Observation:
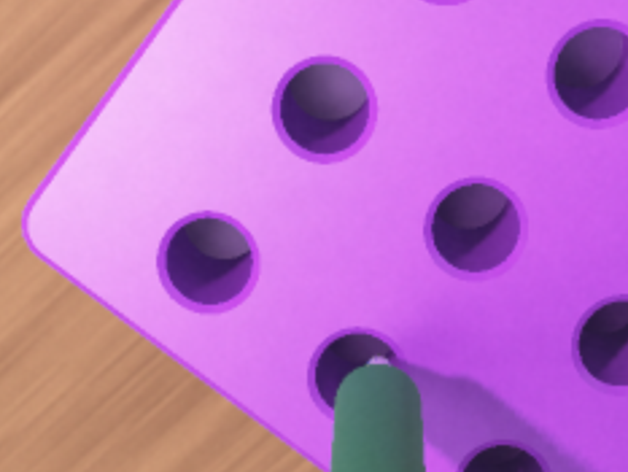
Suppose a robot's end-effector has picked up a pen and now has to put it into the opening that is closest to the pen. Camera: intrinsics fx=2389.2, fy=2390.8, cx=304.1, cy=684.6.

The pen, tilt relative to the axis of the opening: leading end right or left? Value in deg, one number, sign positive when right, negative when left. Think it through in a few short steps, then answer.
Leading end at (378, 357)
30 mm back along its center line: (378, 433)
If it were straight, that would be at (378, 433)
The difference has a component of 0.0 px left
At about 10.81 px/mm, that's 0.0 / 10.81 = 0.0 mm
Its tail end leans asin(0.0 / 30) = 0° that way
Final answer: 0
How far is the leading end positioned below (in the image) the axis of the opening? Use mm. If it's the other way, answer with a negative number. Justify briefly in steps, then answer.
Leading end at (378, 357), opening at (358, 377)
Gap along the axis ≈ 1.7 mm
Pushed straight in, it lands at (378, 353)
Its miss has a component of 24.0 px up in the image
Scale that way ≈ 9.33 px/mm
Offset = 24.0 / 9.33 = 2.6 mm
Final answer: -2.6
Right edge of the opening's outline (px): (401, 377)
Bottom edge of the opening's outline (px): (357, 419)
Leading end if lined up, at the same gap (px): (358, 381)
